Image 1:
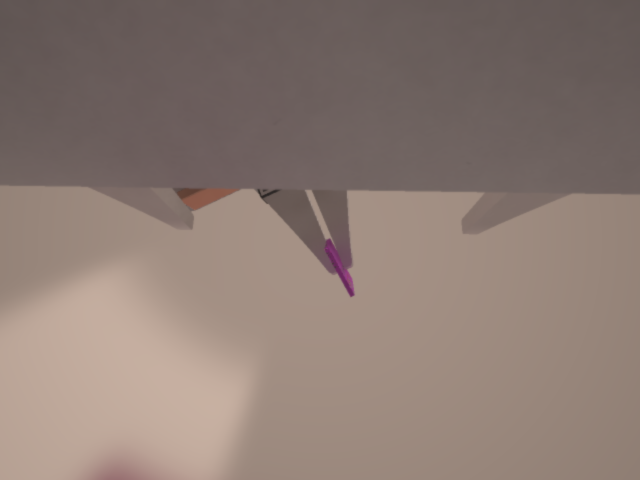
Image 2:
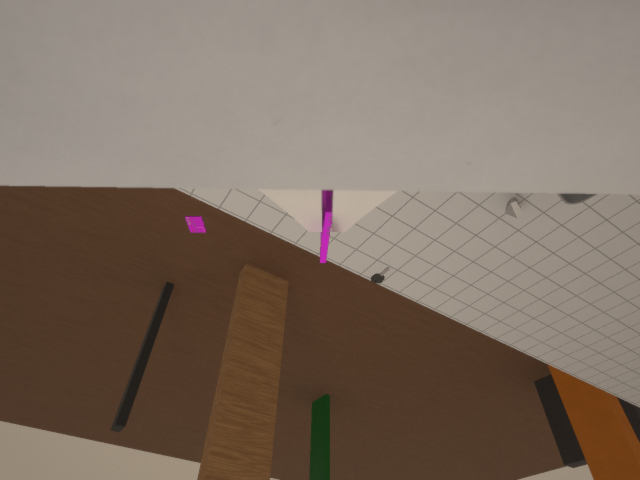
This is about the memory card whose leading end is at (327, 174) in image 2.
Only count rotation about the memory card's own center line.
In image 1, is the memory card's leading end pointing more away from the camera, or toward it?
Toward
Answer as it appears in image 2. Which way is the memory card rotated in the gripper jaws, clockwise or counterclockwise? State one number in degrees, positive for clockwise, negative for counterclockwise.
4
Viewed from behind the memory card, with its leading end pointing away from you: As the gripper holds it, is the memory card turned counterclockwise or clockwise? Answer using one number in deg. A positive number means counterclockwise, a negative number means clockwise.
-4
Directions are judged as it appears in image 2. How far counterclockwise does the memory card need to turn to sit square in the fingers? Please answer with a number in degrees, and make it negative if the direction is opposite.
4
